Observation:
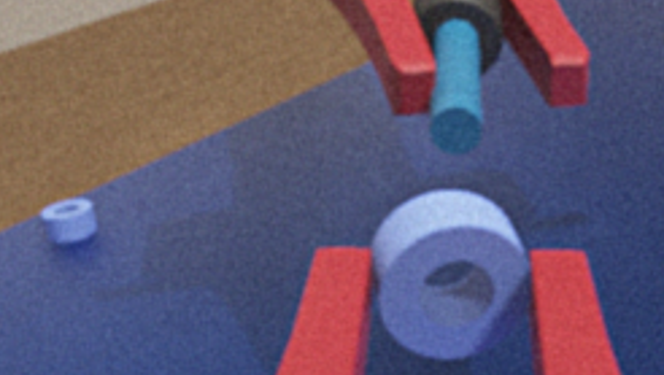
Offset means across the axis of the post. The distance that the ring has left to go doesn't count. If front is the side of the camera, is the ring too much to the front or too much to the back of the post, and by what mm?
Too much to the back, 4.0 mm.

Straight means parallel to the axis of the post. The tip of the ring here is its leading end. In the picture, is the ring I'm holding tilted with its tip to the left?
Yes

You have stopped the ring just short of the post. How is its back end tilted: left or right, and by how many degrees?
Right, 11°

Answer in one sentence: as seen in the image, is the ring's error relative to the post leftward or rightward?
Its error is leftward.
